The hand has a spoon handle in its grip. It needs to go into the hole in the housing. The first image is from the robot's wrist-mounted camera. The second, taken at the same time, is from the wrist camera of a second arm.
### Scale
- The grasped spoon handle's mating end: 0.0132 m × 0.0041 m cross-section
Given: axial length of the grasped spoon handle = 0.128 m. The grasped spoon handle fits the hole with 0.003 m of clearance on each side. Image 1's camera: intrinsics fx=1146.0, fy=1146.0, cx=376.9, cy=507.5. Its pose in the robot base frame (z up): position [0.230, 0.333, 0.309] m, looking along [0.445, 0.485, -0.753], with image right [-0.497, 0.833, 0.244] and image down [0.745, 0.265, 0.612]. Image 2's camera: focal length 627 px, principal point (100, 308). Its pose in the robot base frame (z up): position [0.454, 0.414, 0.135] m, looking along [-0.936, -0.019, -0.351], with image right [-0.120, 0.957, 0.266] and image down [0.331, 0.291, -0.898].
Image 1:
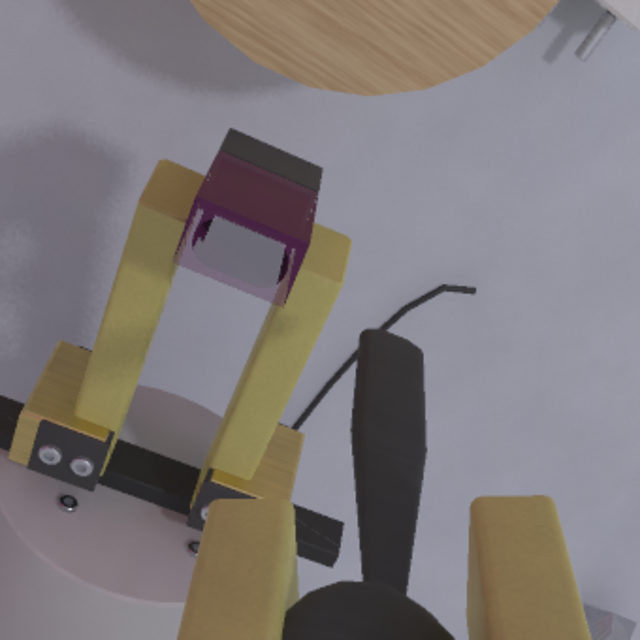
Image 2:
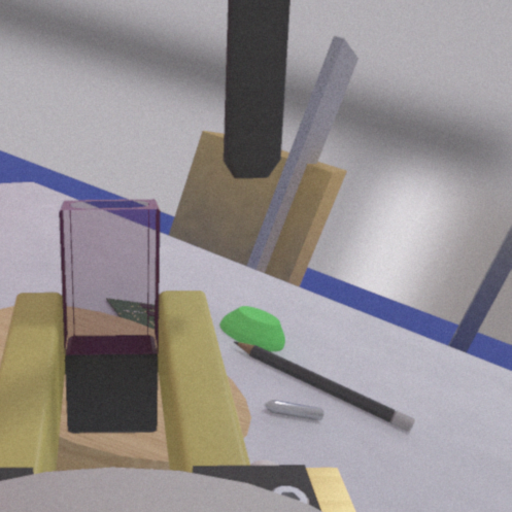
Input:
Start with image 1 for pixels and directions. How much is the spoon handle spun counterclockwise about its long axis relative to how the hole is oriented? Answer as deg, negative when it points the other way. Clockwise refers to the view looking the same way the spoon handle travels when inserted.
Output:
+1
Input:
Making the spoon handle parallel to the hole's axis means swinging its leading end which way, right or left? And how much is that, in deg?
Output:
Left, 1°
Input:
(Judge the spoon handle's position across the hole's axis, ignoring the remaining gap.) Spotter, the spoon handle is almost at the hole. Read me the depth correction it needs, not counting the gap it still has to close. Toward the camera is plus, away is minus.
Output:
+10.4 mm
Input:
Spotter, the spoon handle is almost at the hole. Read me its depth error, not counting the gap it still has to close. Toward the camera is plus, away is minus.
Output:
-10.4 mm
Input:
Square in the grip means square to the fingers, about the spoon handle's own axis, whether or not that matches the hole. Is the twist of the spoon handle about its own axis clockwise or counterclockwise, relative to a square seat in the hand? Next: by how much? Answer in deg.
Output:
Clockwise, 24°
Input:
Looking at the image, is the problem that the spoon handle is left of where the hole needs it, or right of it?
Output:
It's right of it.
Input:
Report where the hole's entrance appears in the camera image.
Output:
(240, 253)
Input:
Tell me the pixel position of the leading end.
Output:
(391, 339)
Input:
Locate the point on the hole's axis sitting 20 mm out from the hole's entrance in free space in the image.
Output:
(228, 289)
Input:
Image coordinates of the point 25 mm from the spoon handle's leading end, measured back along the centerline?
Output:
(390, 393)
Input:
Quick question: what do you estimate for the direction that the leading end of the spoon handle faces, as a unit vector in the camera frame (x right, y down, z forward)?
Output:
[0.02, -0.51, 0.86]
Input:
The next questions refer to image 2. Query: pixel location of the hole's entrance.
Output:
(109, 204)
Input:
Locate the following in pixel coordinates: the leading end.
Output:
(251, 177)
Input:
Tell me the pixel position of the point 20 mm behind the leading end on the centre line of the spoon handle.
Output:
(255, 86)
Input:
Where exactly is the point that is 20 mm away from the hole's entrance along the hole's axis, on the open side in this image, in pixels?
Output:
(108, 117)
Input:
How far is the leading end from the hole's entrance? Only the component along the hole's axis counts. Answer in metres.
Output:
0.0061 m
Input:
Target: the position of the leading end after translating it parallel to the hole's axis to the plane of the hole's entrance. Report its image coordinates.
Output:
(249, 203)
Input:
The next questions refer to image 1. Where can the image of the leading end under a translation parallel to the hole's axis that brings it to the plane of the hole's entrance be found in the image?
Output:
(391, 327)
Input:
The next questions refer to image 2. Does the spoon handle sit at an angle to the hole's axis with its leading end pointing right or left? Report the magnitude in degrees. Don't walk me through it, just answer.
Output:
Right, 1°
